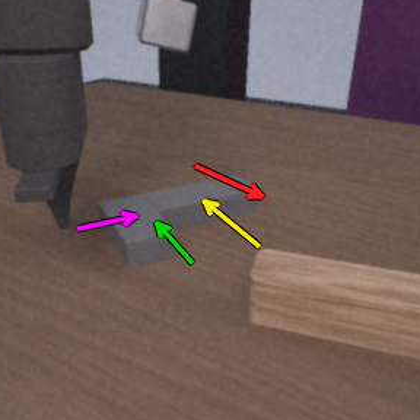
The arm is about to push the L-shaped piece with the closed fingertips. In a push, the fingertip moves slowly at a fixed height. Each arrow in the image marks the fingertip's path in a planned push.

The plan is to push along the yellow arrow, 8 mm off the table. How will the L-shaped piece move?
It slides, and turns counterclockwise by about 20° (seen from above).
